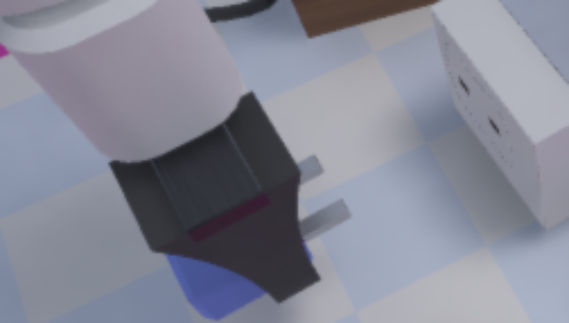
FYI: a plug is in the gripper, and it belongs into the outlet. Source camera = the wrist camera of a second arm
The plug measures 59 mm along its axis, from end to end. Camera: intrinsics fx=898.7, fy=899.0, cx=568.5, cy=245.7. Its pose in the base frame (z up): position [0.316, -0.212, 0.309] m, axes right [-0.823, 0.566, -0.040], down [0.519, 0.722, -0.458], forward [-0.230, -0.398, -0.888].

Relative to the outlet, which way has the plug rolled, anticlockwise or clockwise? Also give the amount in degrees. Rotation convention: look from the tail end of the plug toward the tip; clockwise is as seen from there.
0.0 degrees
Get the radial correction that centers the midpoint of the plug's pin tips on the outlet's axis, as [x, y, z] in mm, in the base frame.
[0.0, 0.0, 0.2]
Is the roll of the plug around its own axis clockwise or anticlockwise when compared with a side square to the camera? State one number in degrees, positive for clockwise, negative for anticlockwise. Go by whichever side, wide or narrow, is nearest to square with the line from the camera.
-35.2
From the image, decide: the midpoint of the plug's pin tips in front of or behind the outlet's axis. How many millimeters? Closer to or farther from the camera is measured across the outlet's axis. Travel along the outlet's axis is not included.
Can't tell exactly from this view: probably between 7 mm in front and 10 mm behind. A closer look or another angle would help.
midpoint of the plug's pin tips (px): [333, 184]
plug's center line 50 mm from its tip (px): [201, 256]
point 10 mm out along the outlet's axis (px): [455, 118]
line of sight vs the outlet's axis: 77.9 degrees
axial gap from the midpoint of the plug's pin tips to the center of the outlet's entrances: 60 mm
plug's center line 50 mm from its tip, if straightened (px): [201, 256]
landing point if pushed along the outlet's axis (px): [479, 106]
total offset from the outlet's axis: 0 mm
